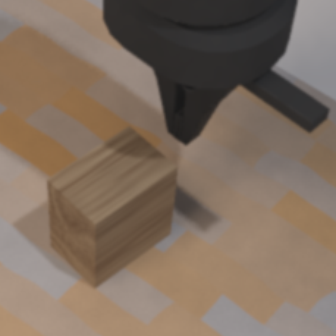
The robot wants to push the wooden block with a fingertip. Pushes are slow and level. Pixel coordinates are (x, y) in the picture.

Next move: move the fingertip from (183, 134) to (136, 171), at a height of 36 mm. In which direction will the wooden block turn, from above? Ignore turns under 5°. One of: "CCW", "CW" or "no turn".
no turn
